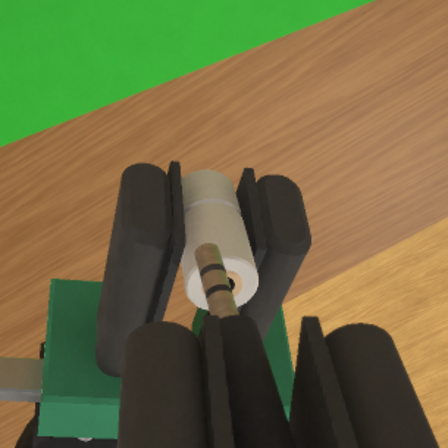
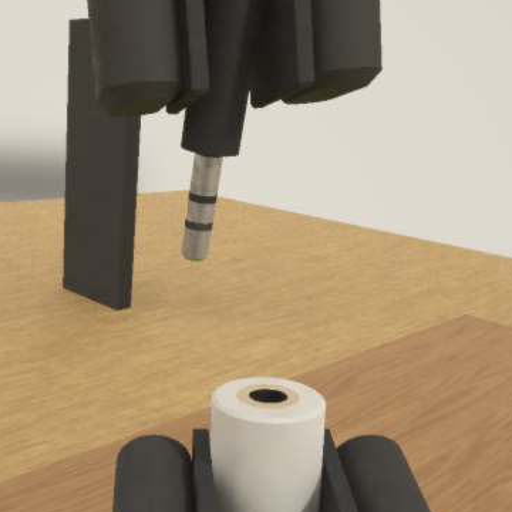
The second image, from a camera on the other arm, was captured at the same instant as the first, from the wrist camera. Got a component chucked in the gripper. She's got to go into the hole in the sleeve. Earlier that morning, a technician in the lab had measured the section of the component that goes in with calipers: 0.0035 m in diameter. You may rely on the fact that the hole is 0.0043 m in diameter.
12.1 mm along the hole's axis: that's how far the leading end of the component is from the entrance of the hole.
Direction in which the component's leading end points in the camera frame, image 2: [-0.12, 0.92, 0.38]
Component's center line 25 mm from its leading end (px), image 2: (223, 55)
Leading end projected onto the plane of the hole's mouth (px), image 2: (192, 346)
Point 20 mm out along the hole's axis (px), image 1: (241, 380)
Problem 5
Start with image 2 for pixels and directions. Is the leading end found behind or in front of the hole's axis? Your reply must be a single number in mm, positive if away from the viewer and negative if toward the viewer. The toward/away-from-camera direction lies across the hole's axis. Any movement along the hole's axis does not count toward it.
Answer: 16
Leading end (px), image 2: (193, 258)
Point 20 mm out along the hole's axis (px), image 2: (275, 214)
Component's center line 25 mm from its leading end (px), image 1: (252, 412)
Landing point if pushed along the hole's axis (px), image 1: (196, 198)
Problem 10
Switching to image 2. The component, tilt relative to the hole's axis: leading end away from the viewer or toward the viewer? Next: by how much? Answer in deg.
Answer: Away, 7.3 degrees
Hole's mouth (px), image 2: (268, 396)
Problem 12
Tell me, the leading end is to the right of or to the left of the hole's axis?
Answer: Left
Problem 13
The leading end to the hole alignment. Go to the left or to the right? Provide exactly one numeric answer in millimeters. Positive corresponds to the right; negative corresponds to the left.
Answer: 9
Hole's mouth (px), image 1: (222, 285)
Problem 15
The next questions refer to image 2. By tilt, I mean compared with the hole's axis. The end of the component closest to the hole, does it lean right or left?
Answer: It leans left.
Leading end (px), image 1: (206, 249)
